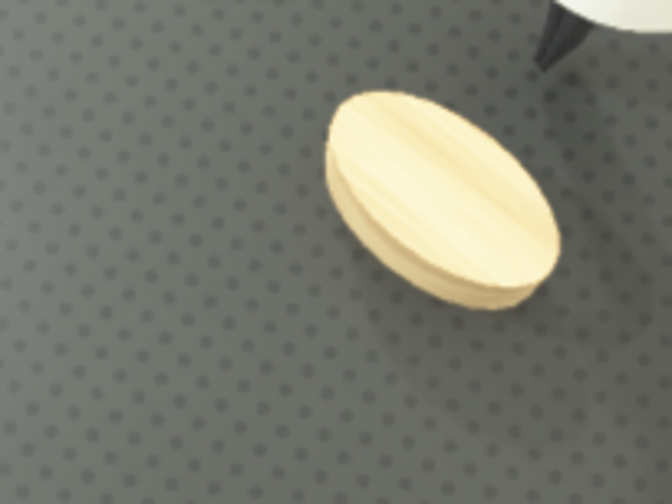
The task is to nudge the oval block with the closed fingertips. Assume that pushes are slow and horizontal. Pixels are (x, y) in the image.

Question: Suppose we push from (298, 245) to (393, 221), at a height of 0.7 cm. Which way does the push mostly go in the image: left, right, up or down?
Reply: right

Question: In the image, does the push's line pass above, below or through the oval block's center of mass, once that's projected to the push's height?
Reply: Through it

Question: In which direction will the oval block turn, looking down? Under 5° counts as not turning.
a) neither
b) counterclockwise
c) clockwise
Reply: a
